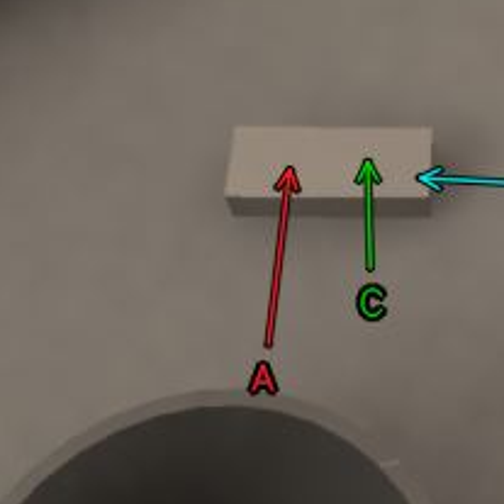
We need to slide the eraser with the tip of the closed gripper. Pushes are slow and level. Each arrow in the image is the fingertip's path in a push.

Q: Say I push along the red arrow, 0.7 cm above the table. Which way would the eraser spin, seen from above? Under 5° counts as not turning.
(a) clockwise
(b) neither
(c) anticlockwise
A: a
